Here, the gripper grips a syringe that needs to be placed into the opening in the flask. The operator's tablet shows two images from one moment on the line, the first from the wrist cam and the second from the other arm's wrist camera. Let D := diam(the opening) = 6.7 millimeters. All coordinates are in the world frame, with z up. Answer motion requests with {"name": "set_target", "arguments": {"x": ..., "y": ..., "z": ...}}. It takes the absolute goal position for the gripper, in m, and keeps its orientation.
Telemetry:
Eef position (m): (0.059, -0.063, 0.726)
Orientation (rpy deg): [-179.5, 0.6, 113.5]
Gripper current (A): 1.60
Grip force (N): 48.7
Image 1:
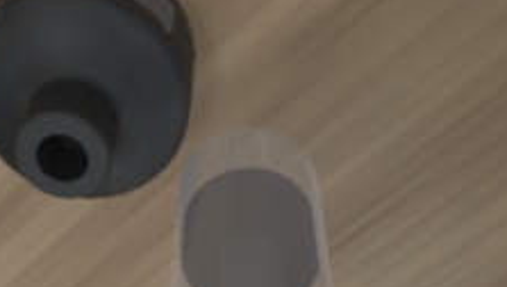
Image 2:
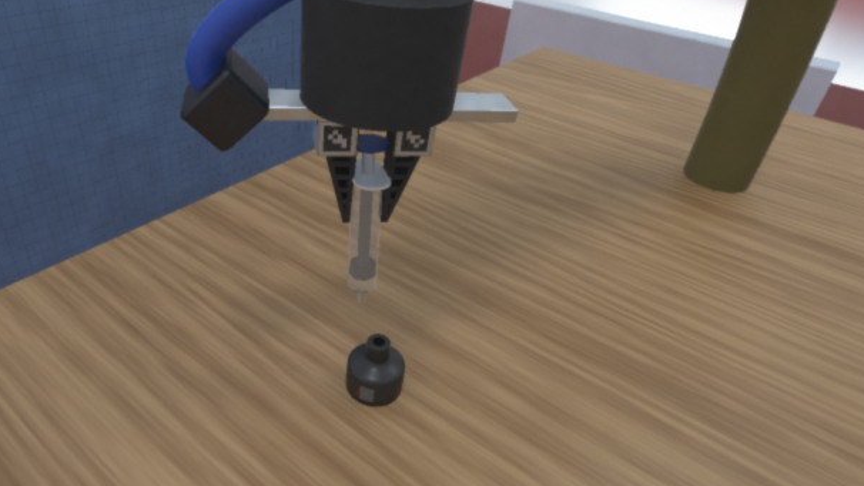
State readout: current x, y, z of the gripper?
(0.059, -0.063, 0.726)
